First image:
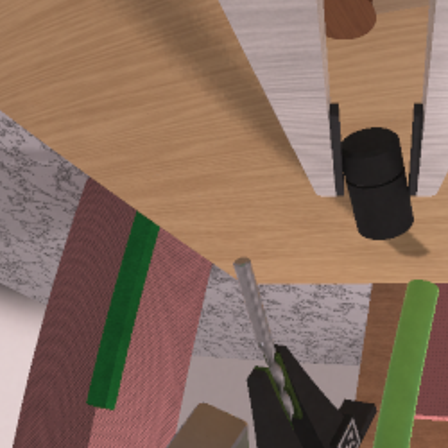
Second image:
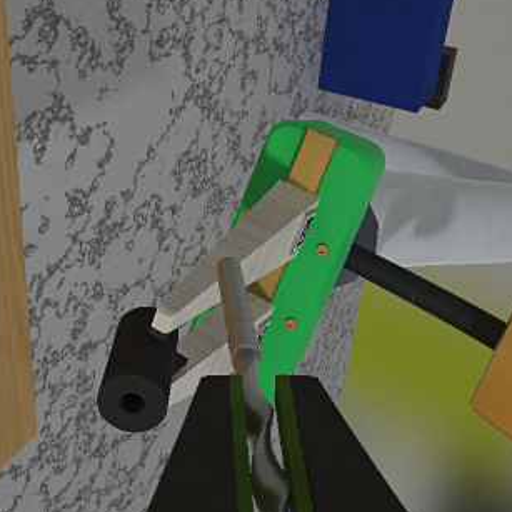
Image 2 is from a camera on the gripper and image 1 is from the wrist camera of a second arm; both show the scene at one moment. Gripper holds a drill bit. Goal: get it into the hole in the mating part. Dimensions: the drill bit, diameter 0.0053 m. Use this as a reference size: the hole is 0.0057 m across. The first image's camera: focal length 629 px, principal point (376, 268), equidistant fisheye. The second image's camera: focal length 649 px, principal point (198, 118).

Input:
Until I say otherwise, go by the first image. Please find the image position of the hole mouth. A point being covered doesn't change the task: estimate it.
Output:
(385, 223)
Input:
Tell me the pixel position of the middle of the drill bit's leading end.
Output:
(241, 260)
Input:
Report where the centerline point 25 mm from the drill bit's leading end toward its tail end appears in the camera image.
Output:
(261, 328)
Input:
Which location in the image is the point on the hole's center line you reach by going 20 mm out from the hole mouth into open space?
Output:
(396, 275)
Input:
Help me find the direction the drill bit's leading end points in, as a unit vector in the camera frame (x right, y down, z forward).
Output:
[-0.14, -0.85, -0.51]
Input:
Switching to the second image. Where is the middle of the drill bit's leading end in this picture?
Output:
(228, 266)
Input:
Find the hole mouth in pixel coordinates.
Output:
(132, 404)
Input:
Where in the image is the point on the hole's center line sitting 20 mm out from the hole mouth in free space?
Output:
(115, 476)
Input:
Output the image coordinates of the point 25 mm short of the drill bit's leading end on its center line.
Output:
(243, 342)
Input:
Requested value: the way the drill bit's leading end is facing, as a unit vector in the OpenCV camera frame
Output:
[-0.06, -0.32, 0.94]
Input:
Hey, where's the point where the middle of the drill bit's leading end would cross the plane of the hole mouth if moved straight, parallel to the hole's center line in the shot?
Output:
(228, 265)
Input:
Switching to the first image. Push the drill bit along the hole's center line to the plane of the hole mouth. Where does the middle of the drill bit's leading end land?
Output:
(241, 259)
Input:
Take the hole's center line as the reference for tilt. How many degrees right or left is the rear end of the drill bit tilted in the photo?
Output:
4° left.
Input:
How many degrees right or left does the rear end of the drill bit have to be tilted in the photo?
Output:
4° right.
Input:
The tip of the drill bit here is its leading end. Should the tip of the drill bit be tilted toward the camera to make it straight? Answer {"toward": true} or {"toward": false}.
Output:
{"toward": true}
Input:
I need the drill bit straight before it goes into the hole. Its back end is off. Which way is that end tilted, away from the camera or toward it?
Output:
Toward the camera.
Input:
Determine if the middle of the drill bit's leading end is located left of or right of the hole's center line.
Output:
Left
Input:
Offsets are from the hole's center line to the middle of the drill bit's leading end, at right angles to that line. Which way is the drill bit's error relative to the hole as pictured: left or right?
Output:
Left
